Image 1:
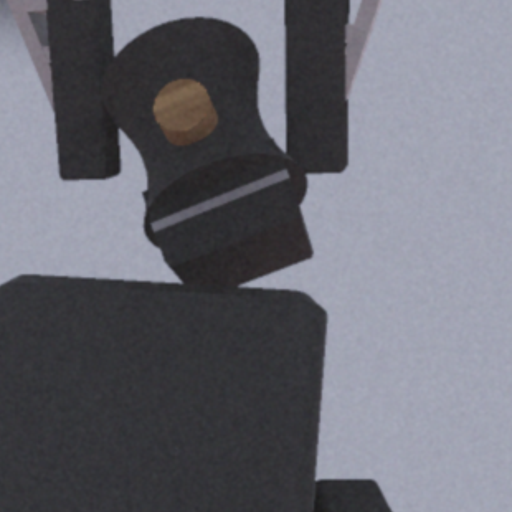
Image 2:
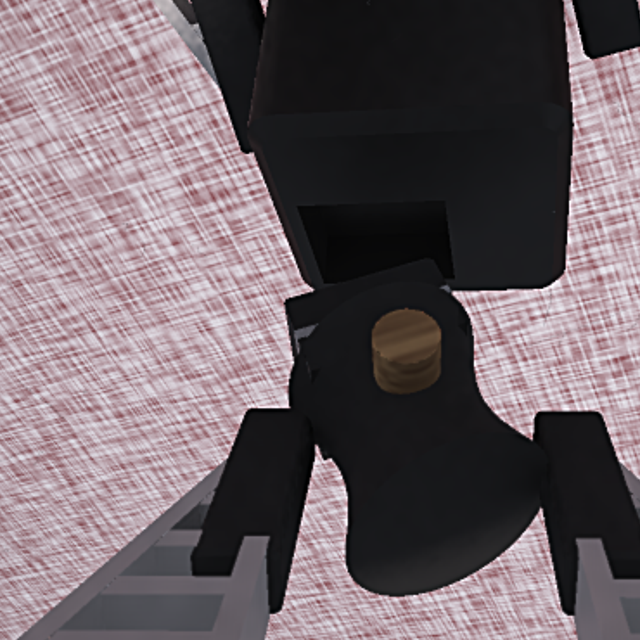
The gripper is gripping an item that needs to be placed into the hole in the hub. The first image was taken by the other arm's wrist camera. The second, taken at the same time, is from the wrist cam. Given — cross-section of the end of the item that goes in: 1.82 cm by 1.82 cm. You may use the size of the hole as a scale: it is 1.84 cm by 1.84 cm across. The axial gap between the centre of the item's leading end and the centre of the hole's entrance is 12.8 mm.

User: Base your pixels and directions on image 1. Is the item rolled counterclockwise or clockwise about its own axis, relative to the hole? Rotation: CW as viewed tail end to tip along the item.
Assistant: Clockwise
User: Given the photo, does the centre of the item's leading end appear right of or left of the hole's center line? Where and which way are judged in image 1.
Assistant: Right
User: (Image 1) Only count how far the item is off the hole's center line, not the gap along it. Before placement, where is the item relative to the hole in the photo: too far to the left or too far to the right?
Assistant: It's too far to the right.
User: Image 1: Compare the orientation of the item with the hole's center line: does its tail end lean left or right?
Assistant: Left
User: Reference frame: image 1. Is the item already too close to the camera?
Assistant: Yes
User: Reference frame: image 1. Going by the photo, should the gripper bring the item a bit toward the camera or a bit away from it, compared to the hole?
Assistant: A bit away from the camera, 2 mm.
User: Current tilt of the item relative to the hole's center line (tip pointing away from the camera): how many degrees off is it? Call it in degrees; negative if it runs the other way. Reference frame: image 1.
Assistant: 5
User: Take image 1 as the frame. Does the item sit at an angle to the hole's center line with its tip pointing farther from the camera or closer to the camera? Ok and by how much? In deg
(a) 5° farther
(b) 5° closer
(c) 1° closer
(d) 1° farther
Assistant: a
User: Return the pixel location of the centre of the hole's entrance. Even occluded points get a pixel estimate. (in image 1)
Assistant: (224, 355)
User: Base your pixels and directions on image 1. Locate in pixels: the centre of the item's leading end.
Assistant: (245, 262)
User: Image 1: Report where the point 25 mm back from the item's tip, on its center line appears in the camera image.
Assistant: (189, 104)
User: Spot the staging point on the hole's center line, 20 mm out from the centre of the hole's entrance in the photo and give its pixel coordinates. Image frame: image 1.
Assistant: (240, 220)
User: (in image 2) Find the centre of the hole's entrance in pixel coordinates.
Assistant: (380, 244)
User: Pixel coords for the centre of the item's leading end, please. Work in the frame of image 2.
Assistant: (361, 324)
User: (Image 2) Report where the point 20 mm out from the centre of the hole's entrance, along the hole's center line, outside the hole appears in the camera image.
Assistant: (372, 383)
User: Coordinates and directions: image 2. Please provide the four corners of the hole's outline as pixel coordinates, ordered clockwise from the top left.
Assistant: (296, 206), (444, 200), (455, 279), (323, 283)
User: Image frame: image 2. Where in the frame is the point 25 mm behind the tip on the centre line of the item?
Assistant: (438, 495)
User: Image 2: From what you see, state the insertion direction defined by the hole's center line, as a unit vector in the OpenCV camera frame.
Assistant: [0.01, -0.84, 0.54]
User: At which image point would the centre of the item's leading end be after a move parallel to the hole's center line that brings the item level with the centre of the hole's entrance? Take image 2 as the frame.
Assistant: (366, 238)
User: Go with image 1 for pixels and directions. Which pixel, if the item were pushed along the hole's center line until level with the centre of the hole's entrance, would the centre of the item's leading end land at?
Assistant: (235, 351)
